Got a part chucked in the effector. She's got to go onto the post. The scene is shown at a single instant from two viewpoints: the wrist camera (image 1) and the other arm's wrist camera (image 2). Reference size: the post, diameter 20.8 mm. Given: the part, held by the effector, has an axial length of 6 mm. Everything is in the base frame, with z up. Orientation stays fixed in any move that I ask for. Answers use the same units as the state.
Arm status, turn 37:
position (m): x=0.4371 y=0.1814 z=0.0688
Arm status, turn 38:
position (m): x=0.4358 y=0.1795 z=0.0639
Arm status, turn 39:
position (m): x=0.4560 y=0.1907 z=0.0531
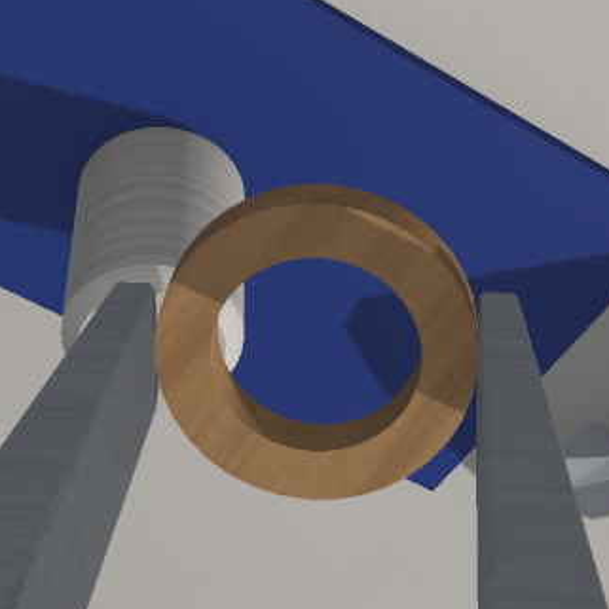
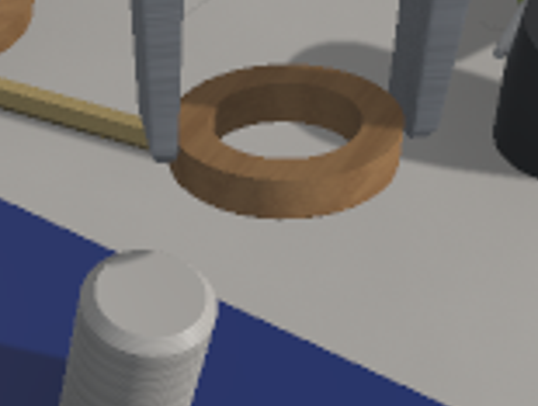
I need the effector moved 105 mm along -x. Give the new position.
x=0.3510 y=0.1907 z=0.0531
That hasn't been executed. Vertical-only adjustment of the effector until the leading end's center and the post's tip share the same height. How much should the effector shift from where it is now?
x=0.0000 y=0.0000 z=-0.0139
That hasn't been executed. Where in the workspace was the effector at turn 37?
x=0.4371 y=0.1814 z=0.0688
